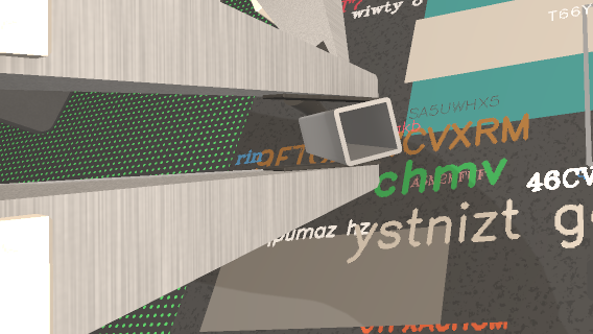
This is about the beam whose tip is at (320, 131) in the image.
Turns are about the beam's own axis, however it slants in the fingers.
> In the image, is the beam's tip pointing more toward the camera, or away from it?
away
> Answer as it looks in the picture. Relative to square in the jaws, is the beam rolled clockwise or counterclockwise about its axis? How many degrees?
counterclockwise, 13°
